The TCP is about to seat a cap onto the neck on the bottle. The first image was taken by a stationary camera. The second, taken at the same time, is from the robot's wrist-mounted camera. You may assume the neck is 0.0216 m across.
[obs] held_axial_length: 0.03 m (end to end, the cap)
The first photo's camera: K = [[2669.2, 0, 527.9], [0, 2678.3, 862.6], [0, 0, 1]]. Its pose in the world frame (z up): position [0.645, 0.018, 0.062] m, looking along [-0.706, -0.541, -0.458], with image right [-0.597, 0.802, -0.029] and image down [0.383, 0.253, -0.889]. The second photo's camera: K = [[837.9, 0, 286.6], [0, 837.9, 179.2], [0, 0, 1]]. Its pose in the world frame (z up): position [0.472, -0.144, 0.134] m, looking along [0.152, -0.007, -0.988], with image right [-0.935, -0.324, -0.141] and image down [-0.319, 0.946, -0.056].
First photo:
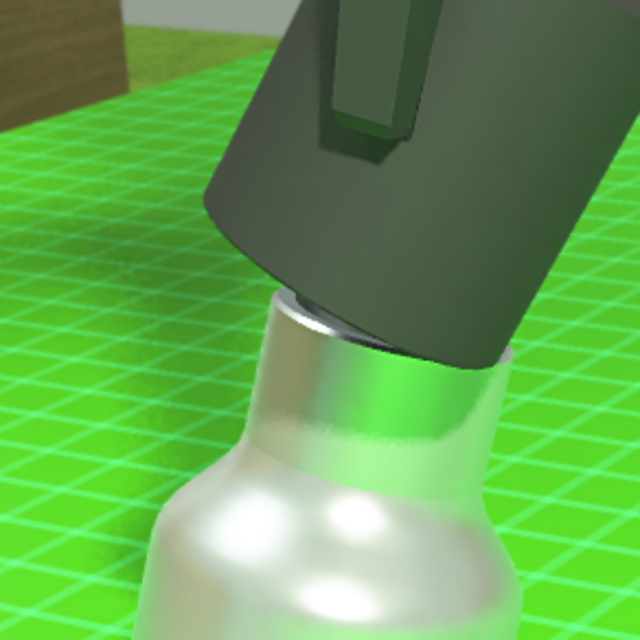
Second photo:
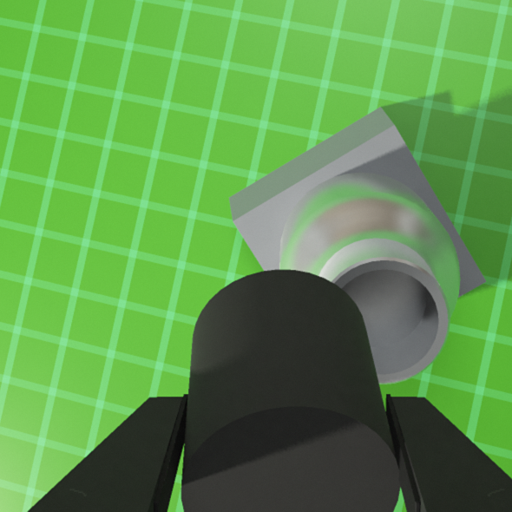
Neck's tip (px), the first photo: (395, 319)
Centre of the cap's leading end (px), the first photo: (351, 279)
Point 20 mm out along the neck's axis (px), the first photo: (447, 88)
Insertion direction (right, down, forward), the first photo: [-0.24, 0.89, 0.39]
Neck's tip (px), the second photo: (383, 322)
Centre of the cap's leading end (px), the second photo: (279, 342)
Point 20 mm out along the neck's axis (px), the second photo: (400, 373)
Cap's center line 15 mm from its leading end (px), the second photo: (284, 409)
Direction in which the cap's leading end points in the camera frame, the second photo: [-0.06, -0.44, 0.90]
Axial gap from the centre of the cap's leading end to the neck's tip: 5.9 mm
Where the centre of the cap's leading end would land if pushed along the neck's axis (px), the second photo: (280, 328)
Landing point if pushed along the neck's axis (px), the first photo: (336, 350)
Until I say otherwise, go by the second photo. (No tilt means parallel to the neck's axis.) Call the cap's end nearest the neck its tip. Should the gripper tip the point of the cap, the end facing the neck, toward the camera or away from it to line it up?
Away from it
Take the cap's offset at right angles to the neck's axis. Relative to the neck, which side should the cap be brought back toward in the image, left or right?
Right
